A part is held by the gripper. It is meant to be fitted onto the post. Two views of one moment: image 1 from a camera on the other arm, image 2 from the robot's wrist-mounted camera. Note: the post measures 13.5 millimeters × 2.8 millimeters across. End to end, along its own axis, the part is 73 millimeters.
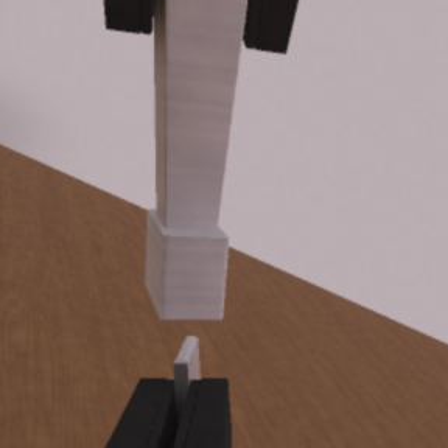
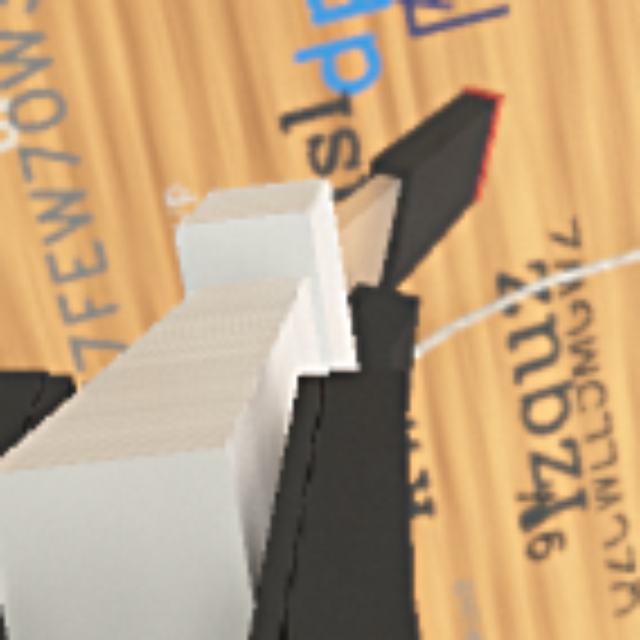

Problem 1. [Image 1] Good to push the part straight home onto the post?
No. Swing the part's tail end 7° to the left, pivoting on its leading end. Roll it 20° clockwise, as seen from its tail end. Move the part 1.8 mm nearer to the camera. Then slide it straight on.
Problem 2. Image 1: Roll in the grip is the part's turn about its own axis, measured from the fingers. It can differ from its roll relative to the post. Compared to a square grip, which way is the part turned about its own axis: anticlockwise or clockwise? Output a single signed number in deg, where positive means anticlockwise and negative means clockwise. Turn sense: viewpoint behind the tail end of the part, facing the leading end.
+7
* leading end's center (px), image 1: [181, 301]
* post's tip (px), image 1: [185, 346]
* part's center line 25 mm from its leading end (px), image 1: [188, 174]
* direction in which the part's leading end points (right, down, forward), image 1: [-0.12, 0.93, 0.36]
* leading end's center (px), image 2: [285, 298]
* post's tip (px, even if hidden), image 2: [309, 296]
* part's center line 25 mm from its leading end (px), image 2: [246, 372]
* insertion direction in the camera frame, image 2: [0.13, -0.22, 0.97]
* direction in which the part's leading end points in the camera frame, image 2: [0.01, -0.25, 0.97]
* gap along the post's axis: 9.1 mm
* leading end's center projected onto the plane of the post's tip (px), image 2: [307, 278]
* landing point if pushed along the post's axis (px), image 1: [184, 343]
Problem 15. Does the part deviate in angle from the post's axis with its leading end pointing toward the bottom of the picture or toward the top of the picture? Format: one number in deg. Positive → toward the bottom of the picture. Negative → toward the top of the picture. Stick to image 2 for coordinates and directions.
-1
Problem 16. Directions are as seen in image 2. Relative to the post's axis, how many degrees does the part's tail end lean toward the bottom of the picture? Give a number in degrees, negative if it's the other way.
+1
